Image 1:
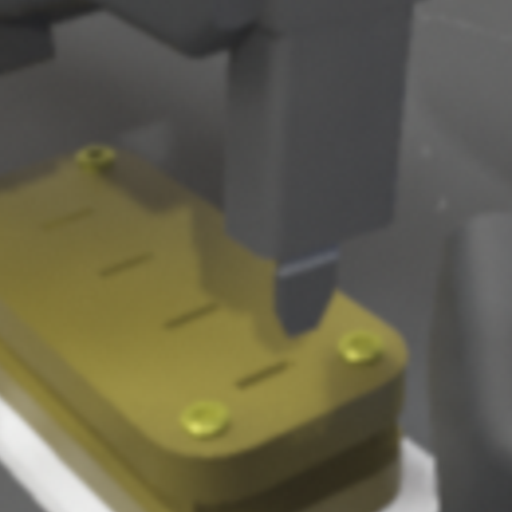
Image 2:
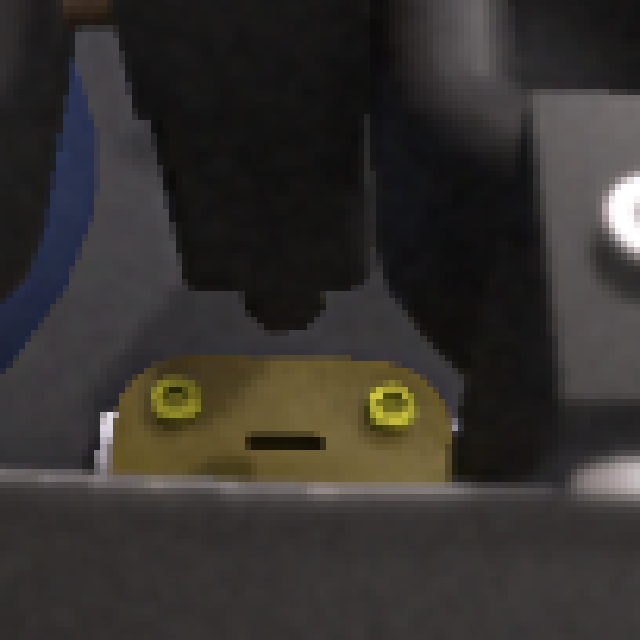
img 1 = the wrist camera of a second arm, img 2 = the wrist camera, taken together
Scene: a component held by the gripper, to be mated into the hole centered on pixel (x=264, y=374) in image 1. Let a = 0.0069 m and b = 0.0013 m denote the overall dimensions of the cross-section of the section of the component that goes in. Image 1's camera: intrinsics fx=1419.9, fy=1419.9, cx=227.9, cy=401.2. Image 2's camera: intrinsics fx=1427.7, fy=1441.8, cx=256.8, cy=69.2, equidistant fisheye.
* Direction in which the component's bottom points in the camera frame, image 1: [-0.02, 0.83, 0.56]
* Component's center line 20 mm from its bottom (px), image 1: [314, 139]
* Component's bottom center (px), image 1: [302, 332]
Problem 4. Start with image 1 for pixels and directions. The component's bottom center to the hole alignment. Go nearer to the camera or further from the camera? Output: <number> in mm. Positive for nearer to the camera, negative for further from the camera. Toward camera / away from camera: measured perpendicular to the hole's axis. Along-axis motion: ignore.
-5.3
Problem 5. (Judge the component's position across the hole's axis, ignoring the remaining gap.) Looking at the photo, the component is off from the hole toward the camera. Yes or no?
Yes
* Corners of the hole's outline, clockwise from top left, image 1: [232, 383], [288, 358], [297, 365], [240, 390]
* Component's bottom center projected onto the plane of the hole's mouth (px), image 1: [304, 403]
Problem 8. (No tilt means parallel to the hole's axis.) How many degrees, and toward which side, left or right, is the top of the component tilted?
4 degrees, right
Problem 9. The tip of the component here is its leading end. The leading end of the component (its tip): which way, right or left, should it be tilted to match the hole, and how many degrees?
Right, 4°
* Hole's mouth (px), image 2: [284, 442]
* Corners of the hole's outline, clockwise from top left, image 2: [245, 433], [324, 435], [324, 451], [244, 448]
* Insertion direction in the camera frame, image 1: [0.05, 0.80, 0.60]
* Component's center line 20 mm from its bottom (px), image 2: [269, 182]
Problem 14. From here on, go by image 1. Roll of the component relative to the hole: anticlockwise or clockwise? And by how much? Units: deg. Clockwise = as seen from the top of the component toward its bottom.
0°
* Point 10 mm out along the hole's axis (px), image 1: [261, 292]
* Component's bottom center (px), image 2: [287, 327]
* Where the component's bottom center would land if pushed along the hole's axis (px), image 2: [285, 379]
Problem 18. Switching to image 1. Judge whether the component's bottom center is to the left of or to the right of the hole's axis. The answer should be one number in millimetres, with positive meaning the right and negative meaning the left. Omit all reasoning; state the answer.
3.9
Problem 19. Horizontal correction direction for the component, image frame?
left
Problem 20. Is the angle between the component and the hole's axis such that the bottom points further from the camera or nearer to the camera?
Nearer
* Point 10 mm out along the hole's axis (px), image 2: [287, 384]
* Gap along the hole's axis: 8.7 mm
